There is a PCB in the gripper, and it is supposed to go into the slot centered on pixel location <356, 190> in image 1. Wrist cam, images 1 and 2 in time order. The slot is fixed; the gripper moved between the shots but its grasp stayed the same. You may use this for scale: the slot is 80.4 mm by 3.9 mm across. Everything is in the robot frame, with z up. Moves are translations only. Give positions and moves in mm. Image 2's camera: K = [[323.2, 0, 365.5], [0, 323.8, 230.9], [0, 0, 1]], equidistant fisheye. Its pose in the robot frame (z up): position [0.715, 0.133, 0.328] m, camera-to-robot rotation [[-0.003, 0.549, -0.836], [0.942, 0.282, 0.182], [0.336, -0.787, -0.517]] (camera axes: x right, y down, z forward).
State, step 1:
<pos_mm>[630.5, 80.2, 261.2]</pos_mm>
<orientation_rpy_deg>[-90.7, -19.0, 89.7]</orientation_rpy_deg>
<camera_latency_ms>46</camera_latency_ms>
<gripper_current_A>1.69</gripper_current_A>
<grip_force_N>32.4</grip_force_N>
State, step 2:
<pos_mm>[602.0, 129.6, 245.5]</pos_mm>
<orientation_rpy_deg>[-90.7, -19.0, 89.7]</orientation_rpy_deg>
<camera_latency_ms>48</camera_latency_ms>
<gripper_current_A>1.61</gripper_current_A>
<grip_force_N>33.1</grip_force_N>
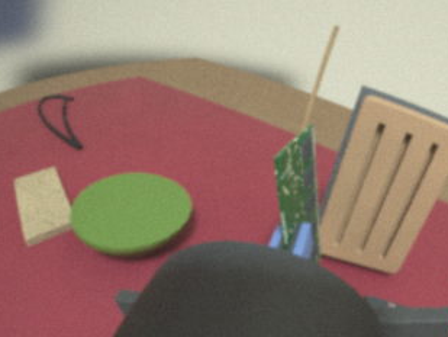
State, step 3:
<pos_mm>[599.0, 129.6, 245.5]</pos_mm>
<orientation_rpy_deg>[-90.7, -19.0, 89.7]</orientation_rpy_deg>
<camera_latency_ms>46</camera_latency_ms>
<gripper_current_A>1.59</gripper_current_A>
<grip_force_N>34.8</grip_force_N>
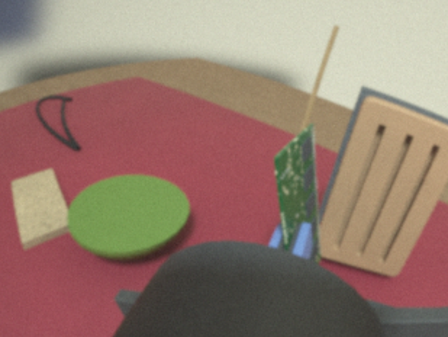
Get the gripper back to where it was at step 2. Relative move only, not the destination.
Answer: [3.0, 0.0, 0.0]
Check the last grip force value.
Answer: 34.8 N
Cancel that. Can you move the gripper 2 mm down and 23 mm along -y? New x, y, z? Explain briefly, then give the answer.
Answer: Now at [599.0, 129.6, 245.5]
Move by [0.0, -23.0, -2.0]
x: 599.0 + 0.0 = 599.0
y: 129.6 - 23.0 = 106.6
z: 245.5 - 2.0 = 243.5
=> [599.0, 106.6, 243.5]
